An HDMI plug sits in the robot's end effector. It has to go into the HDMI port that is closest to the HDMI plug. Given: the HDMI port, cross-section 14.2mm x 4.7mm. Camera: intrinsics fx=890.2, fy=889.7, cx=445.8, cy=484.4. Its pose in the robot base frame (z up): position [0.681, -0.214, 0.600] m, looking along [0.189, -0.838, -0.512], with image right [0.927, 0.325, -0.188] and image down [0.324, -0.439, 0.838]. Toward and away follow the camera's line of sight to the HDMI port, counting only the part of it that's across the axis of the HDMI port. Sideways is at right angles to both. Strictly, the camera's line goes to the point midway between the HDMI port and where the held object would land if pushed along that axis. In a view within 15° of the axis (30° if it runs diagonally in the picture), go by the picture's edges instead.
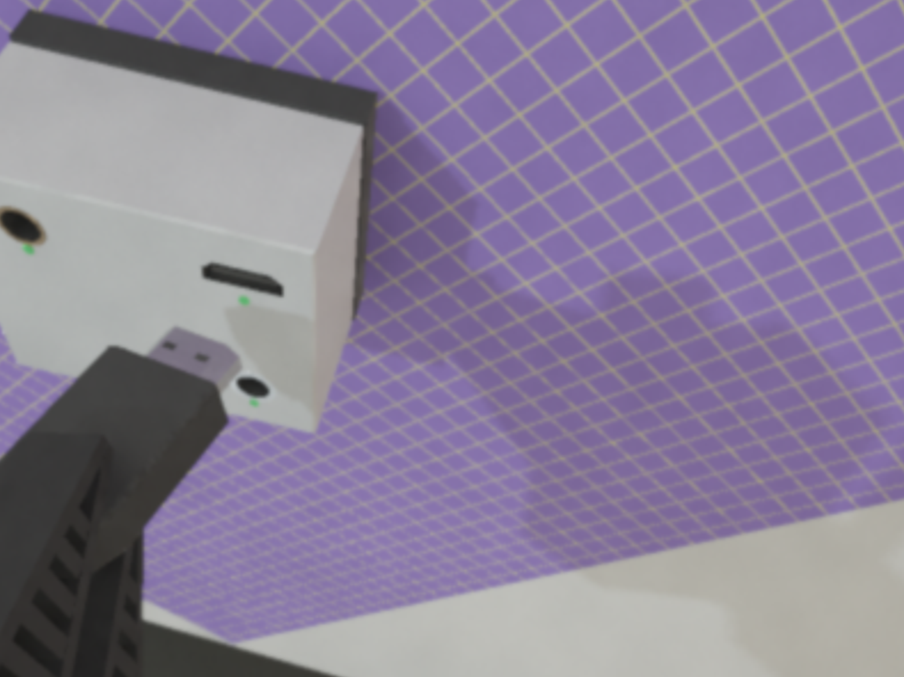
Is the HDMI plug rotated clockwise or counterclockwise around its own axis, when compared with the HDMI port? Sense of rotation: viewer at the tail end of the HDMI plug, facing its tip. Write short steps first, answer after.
Across its tip, its midline runs from (169, 330) to (241, 357)
Matched to the HDMI port, that would run from (167, 325) to (242, 362)
So it's rolled about 10° counterclockwise
Final answer: Counterclockwise
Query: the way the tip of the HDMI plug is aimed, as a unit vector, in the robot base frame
[0.26, 0.03, -0.96]
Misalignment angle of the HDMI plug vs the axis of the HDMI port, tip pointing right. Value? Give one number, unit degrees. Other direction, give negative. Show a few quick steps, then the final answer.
Tip at (204, 344)
20 mm back along its center line: (127, 431)
If it were straight, that would be at (160, 445)
The difference has a component of 36.4 px left
At about 7.06 px/mm, that's 36.4 / 7.06 = 5.2 mm
Its tail end leans asin(5.2 / 20) = 15° that way, so its tip points right
Final answer: 15
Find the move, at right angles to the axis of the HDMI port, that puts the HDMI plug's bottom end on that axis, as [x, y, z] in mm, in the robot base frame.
[1.6, 1.5, 0.0]
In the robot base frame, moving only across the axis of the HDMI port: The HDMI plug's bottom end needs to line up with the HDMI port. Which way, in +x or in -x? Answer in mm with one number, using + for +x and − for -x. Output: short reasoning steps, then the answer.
Move right ≈ 1.4 mm, along [0.99, -0.13, 0.00]
Move away from the camera ≈ -1.7 mm, along [-0.13, -0.99, 0.00]
x: 1.4 × 0.99 + -1.7 × -0.13 = 1.6 mm
Final answer: 1.6
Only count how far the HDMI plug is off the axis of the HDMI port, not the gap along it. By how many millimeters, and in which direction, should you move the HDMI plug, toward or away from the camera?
1.7 mm toward the camera
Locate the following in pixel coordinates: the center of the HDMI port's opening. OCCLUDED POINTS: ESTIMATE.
(242, 278)
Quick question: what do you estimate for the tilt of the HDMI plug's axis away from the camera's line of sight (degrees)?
61°
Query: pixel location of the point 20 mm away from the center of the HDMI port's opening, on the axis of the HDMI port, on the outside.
(203, 370)
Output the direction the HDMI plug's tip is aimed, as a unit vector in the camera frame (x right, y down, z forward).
[0.44, -0.74, 0.51]
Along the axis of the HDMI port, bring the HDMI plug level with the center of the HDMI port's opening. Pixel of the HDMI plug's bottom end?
(231, 280)
